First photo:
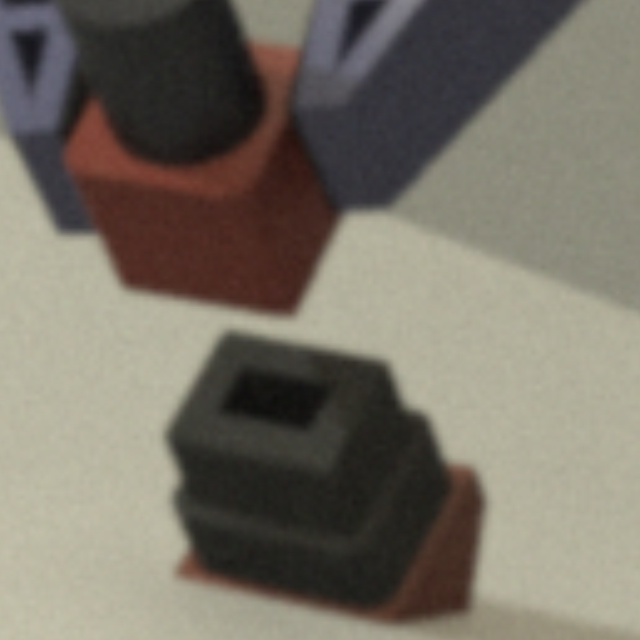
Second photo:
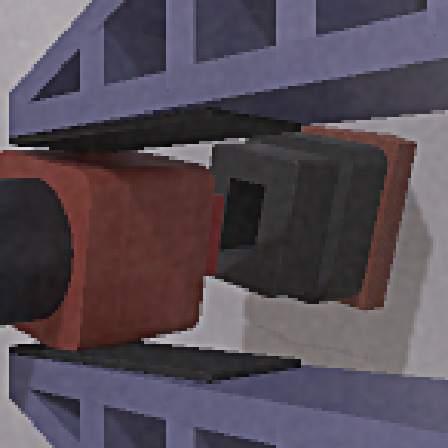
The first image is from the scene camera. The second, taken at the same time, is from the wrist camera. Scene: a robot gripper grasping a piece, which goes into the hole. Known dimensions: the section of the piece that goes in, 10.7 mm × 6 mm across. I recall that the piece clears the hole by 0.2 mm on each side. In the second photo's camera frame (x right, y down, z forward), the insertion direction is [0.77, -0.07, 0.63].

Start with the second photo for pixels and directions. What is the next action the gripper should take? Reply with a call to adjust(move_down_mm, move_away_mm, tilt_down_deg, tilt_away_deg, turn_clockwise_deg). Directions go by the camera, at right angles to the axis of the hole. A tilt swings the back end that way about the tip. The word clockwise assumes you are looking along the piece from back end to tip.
adjust(-1.2, 3.6, -1, -3, 2)
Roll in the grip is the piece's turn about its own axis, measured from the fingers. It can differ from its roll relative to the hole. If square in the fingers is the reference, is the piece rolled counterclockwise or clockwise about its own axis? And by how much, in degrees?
13 degrees clockwise
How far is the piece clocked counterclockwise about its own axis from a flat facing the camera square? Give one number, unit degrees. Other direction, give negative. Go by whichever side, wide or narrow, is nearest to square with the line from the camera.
-17
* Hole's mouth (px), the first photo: (275, 398)
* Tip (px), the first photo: (260, 289)
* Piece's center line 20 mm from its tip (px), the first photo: (209, 163)
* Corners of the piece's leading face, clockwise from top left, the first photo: (227, 259), (315, 275), (294, 319), (205, 303)
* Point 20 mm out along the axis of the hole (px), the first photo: (225, 270)
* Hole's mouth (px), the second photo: (241, 218)
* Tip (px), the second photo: (204, 230)
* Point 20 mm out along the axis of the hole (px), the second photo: (146, 226)
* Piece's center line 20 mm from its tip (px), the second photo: (89, 243)
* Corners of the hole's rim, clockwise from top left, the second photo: (230, 177), (265, 186), (252, 261), (218, 249)
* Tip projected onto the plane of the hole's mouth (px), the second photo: (262, 225)
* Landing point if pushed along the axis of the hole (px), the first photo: (292, 370)
